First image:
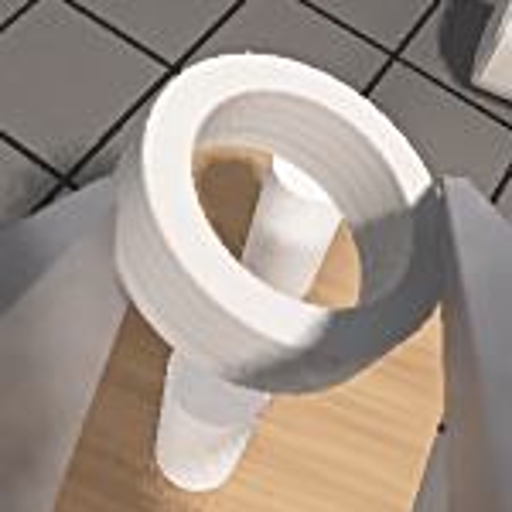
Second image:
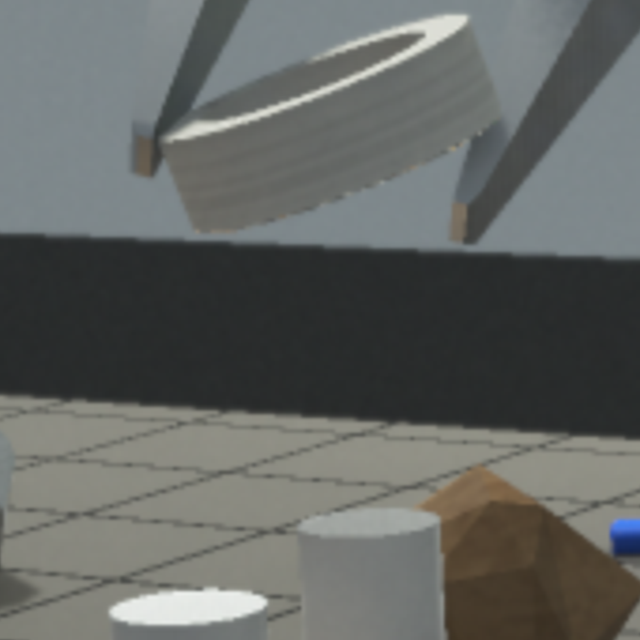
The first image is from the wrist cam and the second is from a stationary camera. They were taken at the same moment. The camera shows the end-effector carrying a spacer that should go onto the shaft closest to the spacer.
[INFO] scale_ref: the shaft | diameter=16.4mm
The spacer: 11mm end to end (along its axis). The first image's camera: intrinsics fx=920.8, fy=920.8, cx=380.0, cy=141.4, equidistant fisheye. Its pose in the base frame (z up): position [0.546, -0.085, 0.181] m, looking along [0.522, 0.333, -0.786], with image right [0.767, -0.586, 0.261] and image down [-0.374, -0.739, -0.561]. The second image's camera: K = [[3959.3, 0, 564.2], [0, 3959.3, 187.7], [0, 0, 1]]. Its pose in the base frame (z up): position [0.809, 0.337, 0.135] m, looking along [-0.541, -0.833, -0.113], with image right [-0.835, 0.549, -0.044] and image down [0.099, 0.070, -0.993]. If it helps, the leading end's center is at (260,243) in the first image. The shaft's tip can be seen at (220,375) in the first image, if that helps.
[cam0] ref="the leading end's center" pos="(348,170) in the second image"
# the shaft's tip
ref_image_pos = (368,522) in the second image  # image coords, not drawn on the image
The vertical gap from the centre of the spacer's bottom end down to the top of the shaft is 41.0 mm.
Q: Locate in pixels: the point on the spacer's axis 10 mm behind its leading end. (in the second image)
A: (317,88)
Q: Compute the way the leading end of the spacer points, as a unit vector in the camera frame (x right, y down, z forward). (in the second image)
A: [0.35, 0.92, 0.17]
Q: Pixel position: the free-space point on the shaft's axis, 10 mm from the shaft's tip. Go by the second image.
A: (364,436)
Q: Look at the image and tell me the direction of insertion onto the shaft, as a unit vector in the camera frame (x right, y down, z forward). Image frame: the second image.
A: [0.04, 0.99, 0.11]
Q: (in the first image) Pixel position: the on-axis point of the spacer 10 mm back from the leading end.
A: (301,199)
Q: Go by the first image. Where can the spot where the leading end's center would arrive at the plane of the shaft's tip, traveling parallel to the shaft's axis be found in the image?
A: (220,367)
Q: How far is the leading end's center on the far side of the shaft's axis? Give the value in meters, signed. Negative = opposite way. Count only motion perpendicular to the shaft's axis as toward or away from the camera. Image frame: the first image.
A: 0.001
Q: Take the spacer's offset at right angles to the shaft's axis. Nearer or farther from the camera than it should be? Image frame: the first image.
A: farther
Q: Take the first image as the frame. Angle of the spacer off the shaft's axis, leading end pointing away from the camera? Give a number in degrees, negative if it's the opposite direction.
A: -9
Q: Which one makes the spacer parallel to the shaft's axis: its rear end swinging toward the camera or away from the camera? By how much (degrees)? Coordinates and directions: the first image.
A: 9 degrees toward
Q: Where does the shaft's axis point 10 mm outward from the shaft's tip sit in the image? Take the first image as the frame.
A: (227,352)
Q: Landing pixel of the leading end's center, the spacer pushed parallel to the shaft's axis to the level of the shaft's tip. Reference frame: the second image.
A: (366,525)
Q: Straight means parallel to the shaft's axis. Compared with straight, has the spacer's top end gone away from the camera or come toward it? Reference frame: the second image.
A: Toward
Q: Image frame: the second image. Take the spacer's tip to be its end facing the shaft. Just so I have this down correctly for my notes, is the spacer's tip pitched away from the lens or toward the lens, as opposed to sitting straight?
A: Away
